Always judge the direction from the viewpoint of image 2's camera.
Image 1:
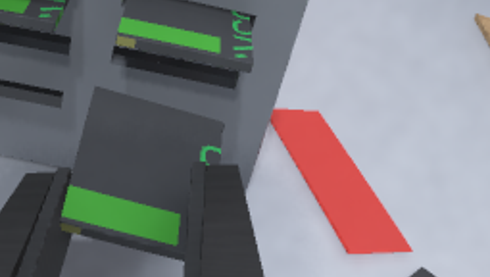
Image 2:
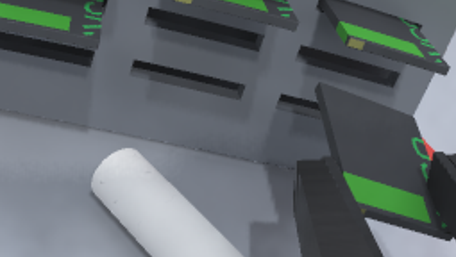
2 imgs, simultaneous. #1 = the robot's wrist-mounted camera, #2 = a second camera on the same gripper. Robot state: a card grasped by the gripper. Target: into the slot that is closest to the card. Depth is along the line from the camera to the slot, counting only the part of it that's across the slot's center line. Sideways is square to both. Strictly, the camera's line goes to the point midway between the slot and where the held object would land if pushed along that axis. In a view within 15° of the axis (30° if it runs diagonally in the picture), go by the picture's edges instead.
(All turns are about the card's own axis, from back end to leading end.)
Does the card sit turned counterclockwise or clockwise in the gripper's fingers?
Clockwise
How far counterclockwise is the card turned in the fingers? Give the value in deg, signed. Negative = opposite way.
-22
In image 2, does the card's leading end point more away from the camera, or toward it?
Away
